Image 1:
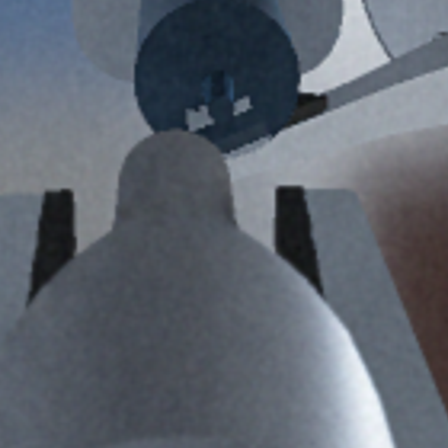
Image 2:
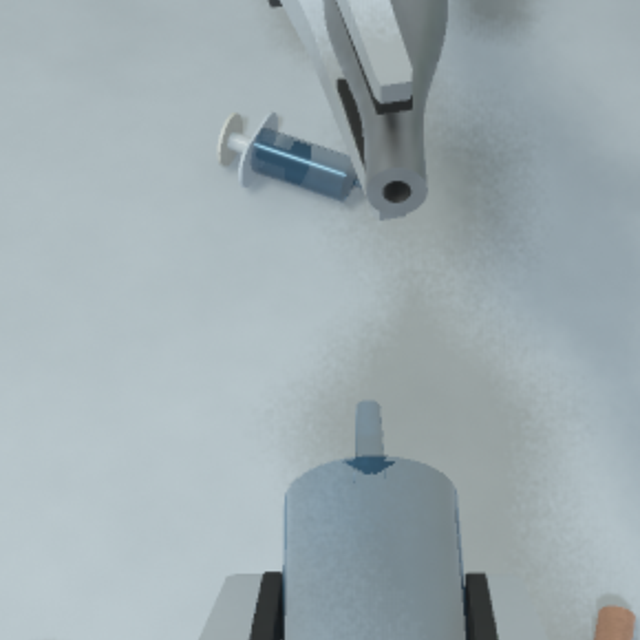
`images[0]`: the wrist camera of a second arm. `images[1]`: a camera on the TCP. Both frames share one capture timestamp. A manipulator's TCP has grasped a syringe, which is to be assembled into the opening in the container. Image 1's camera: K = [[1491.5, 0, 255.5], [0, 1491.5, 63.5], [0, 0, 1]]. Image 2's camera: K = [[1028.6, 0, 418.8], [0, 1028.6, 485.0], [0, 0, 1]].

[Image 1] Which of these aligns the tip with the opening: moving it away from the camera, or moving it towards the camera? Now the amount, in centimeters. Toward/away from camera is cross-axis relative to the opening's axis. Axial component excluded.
0.6 cm towards
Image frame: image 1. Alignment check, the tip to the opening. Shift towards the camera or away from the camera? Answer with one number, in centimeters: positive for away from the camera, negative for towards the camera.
-0.6
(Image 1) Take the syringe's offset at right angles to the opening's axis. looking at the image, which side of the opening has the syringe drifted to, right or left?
right
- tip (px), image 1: (221, 109)
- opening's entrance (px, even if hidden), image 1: (174, 183)
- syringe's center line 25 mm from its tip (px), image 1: (214, 61)
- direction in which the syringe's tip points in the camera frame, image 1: [0.06, 0.23, -0.97]
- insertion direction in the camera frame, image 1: [0.06, 0.23, -0.97]
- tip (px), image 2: (368, 407)
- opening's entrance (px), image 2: (396, 192)
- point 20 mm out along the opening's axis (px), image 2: (402, 285)
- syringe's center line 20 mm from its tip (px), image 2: (372, 540)
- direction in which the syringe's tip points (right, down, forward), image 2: [-0.05, -0.85, 0.52]
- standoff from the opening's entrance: 4.7 cm
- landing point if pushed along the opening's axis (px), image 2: (360, 164)
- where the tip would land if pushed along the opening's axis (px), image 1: (238, 244)
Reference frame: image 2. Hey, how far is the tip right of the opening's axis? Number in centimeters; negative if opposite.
-0.6
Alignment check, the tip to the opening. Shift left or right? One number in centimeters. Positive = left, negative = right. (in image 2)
-0.6
